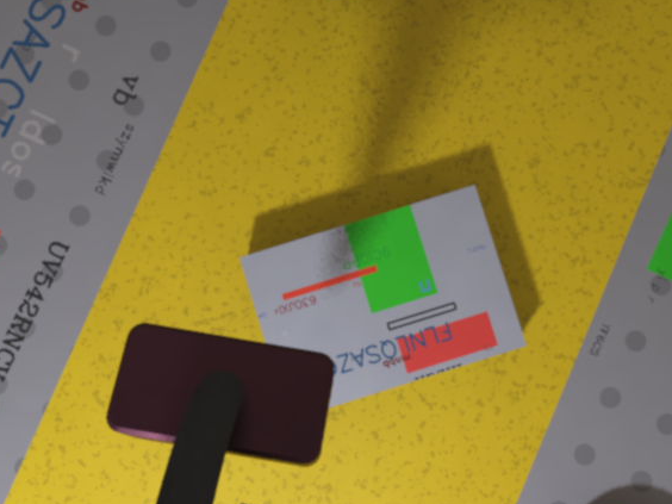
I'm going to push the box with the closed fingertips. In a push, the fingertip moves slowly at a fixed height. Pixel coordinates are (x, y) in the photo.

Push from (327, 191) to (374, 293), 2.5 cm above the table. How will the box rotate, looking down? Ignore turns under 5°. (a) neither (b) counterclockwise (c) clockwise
a
